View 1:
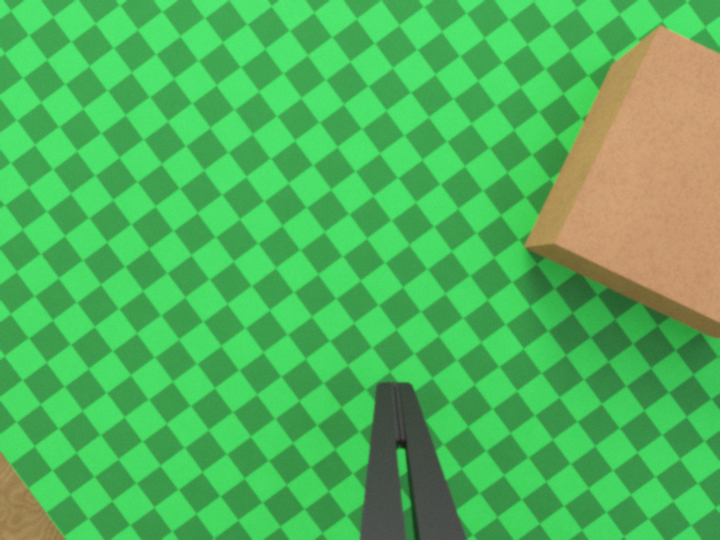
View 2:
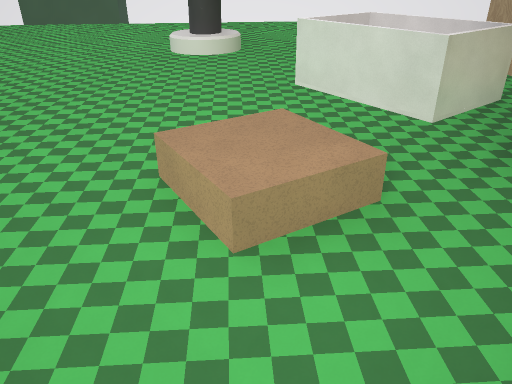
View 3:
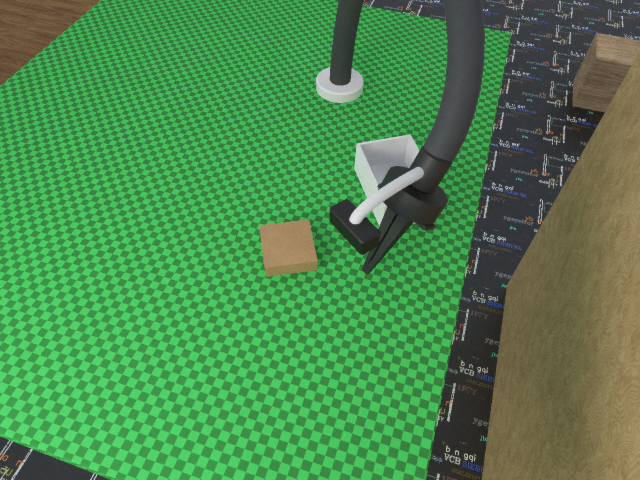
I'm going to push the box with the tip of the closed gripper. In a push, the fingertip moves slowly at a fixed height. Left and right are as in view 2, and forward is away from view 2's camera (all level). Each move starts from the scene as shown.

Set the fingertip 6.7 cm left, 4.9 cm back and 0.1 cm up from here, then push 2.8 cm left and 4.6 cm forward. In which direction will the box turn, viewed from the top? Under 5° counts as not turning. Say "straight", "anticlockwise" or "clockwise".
anticlockwise

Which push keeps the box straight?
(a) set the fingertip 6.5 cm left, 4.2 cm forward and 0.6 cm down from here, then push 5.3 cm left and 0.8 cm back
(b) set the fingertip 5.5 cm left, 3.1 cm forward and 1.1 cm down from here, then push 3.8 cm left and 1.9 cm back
(b)

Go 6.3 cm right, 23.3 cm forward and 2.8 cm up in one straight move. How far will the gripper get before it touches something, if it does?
About 10.0 cm
